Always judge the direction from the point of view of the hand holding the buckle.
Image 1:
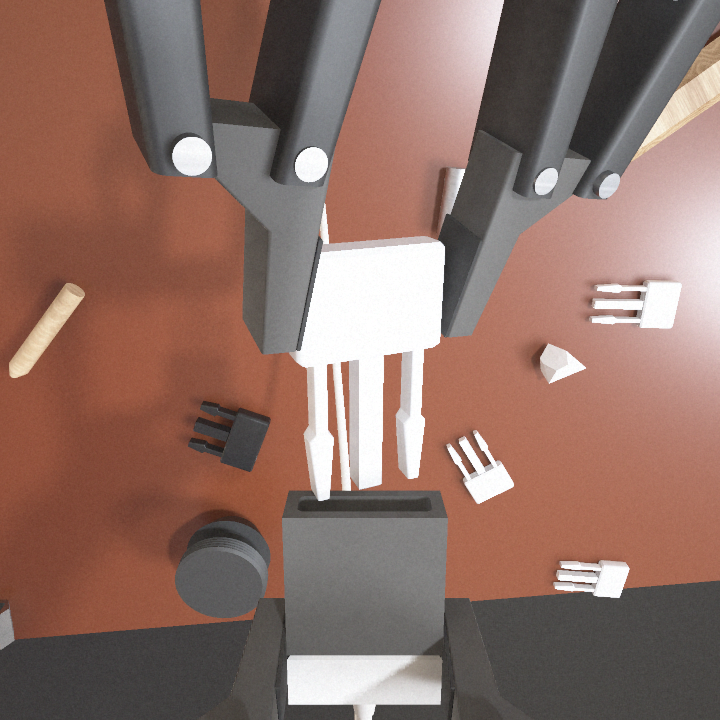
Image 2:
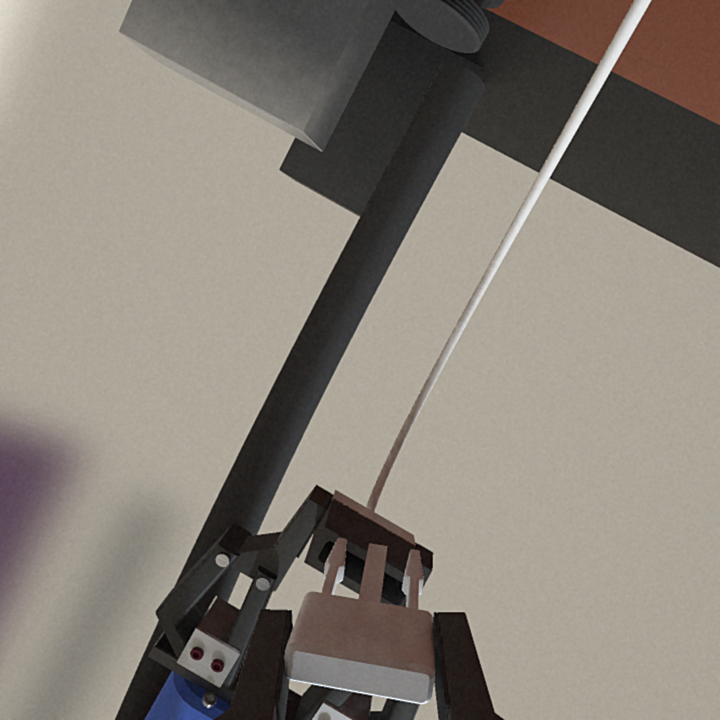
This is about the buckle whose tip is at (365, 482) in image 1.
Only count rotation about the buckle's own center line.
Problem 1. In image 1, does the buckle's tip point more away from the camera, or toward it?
Away
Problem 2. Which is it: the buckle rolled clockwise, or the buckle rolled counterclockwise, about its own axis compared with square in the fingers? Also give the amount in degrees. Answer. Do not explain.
6° clockwise
